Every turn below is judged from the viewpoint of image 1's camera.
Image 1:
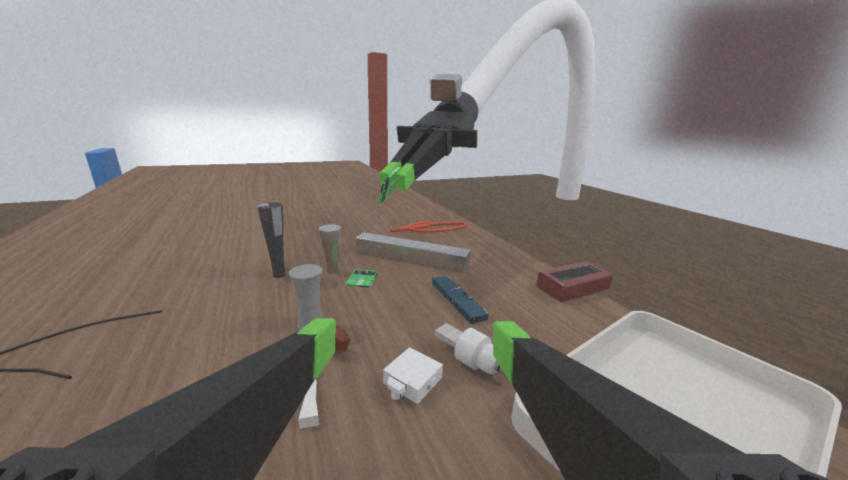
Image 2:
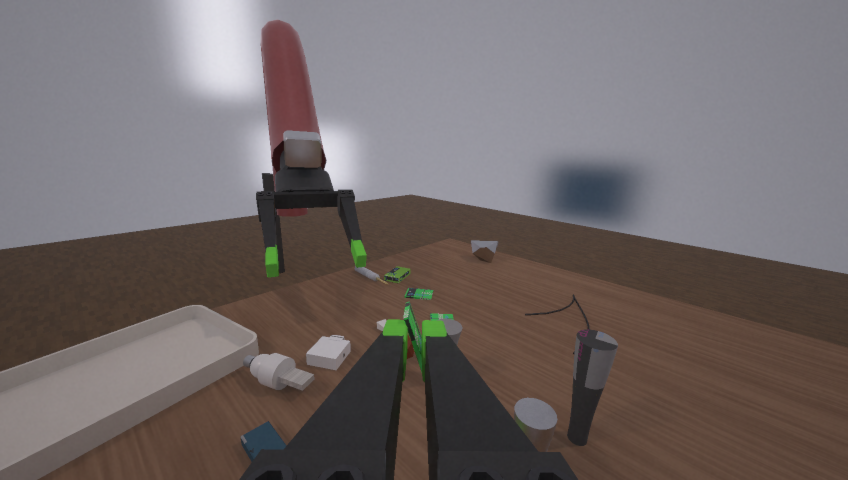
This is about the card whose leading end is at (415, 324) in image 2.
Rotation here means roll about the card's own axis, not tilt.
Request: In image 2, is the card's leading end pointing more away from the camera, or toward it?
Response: Away

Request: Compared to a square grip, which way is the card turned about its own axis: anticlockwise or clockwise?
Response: Clockwise

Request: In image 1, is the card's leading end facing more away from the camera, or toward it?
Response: Toward
